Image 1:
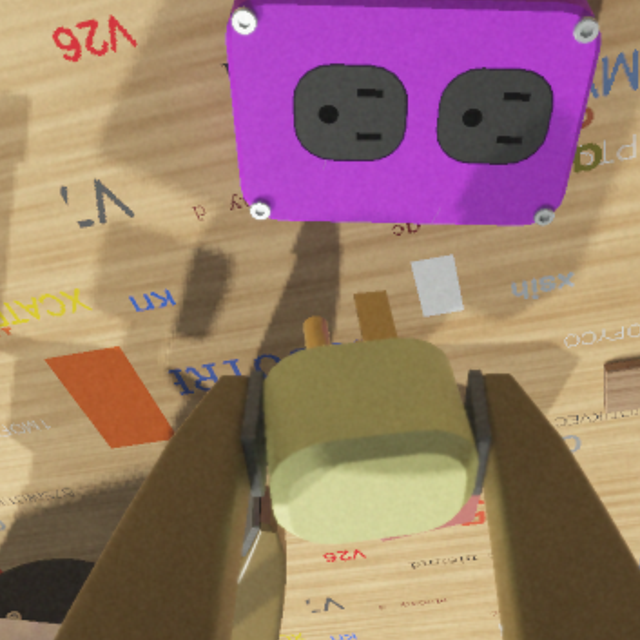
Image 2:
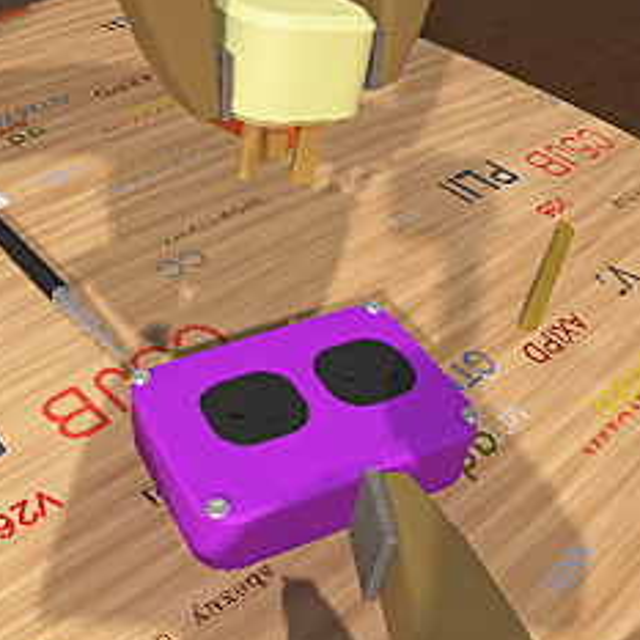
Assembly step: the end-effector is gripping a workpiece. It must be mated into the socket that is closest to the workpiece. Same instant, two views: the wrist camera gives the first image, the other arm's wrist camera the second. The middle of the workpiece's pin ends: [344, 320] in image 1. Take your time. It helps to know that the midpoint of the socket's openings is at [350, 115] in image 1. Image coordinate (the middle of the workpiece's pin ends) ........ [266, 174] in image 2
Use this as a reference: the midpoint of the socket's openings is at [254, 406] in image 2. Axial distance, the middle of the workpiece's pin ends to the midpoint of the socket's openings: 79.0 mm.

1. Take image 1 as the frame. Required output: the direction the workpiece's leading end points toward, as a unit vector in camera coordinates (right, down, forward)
[-0.14, -0.71, 0.69]
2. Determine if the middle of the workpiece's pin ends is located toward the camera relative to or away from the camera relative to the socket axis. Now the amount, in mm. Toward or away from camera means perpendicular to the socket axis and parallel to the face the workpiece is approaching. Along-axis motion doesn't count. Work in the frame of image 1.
Away, 1.7 mm
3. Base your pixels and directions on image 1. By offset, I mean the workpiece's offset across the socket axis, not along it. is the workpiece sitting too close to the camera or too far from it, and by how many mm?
too far from the camera, 1.7 mm
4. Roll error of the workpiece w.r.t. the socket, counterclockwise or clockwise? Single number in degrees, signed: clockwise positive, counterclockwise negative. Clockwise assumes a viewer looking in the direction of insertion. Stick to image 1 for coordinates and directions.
-2
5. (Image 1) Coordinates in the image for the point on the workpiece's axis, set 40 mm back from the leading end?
[374, 485]
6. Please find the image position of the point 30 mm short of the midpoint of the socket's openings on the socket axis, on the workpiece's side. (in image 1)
[348, 176]
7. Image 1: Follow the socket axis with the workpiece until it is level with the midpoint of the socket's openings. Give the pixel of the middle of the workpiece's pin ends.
[350, 120]
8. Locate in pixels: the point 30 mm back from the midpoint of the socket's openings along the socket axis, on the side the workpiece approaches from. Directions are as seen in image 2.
[258, 328]
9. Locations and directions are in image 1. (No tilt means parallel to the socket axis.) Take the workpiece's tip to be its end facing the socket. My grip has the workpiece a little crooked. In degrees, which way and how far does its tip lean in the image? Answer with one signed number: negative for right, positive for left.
8°
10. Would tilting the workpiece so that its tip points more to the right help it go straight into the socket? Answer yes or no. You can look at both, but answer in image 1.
yes
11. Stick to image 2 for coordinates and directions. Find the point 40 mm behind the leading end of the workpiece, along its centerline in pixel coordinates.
[293, 13]
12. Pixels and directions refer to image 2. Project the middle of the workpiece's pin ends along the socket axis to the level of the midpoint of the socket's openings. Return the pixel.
[256, 410]
